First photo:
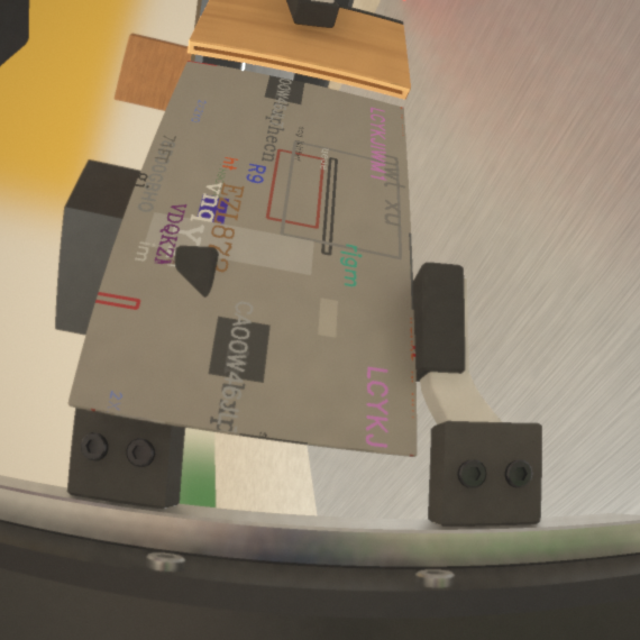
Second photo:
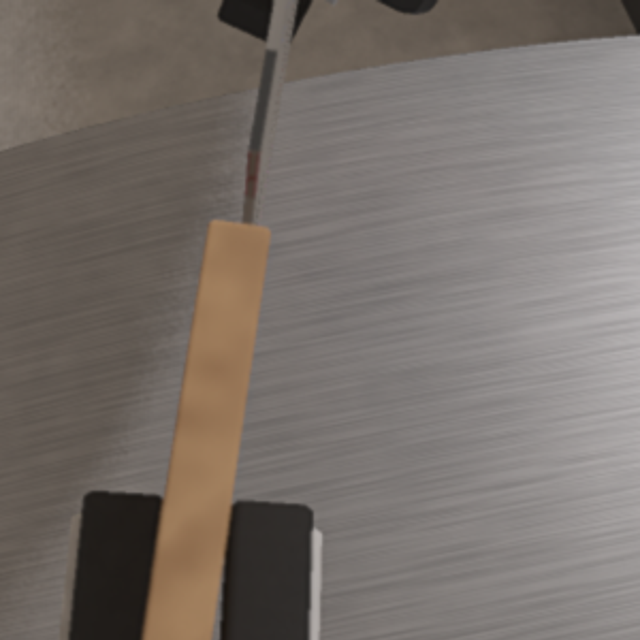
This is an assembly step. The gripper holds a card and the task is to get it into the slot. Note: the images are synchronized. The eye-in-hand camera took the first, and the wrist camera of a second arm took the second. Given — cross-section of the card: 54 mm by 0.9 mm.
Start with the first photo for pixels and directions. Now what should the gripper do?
It's lined up and straight, so push it straight in.
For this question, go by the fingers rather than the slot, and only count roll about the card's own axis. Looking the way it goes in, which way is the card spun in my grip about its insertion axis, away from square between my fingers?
Clockwise
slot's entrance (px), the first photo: (300, 67)
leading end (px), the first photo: (297, 82)
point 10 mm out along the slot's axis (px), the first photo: (296, 89)
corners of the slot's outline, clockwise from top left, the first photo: (197, 46), (400, 90), (398, 93), (197, 50)
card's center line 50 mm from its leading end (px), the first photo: (270, 242)
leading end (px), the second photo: (241, 287)
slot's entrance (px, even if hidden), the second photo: (230, 351)
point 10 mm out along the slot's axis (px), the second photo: (245, 256)
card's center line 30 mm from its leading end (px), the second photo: (282, 38)
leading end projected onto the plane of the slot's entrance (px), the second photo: (231, 350)
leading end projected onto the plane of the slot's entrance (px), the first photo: (299, 67)
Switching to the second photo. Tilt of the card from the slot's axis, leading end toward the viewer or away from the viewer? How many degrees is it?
away, 0.4 deg
